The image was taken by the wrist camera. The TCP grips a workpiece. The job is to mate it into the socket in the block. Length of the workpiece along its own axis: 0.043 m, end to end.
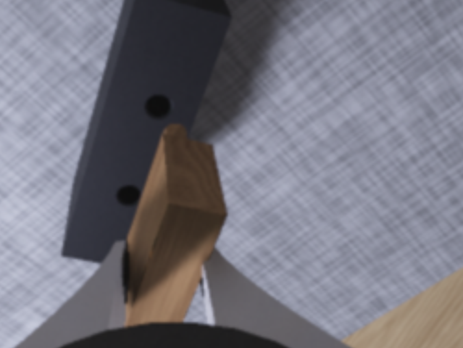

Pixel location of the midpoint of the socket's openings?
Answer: (143, 153)
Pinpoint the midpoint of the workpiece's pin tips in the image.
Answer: (157, 181)
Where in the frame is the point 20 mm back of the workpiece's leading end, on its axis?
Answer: (160, 228)
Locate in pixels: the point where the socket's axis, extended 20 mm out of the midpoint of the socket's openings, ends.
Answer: (144, 192)
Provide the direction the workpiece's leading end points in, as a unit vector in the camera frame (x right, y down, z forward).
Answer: [-0.05, -0.44, 0.90]
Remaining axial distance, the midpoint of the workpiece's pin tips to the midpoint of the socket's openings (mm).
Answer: 17 mm
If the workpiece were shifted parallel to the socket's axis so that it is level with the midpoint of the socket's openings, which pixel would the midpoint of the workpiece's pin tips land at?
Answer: (156, 149)
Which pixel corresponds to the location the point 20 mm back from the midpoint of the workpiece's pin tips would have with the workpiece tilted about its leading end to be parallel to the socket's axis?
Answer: (160, 228)
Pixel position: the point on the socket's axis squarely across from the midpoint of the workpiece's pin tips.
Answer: (144, 185)
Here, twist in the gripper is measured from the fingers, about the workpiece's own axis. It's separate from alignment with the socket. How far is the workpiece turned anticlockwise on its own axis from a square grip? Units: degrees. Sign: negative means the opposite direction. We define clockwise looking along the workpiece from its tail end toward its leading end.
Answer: -21
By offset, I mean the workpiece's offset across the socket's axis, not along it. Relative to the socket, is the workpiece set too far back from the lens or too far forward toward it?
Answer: Too far forward toward the lens, 1 mm.
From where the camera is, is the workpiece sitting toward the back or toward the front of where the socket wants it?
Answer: front
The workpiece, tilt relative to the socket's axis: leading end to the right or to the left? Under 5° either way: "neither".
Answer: neither
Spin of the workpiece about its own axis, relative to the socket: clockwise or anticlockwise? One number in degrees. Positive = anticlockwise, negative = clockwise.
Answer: 0
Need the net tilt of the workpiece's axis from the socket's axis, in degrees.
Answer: 0
